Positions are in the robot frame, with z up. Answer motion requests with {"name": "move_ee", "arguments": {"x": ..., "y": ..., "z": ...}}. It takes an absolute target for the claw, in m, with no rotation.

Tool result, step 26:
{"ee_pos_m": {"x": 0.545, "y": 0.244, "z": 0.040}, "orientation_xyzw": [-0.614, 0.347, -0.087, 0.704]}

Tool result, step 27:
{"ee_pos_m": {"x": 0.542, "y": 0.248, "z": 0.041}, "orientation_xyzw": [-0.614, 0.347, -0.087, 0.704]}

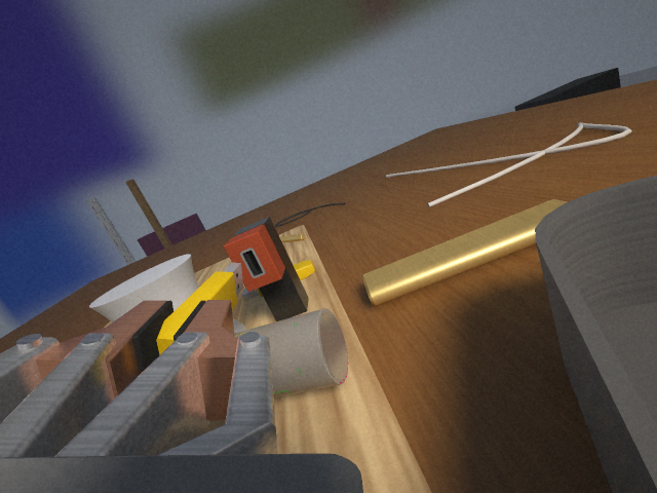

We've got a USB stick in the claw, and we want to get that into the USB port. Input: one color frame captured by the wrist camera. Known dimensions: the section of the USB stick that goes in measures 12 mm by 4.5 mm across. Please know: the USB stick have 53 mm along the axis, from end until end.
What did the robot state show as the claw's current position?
{"x": 0.542, "y": 0.248, "z": 0.041}
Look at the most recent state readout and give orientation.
[-0.614, 0.347, -0.087, 0.704]
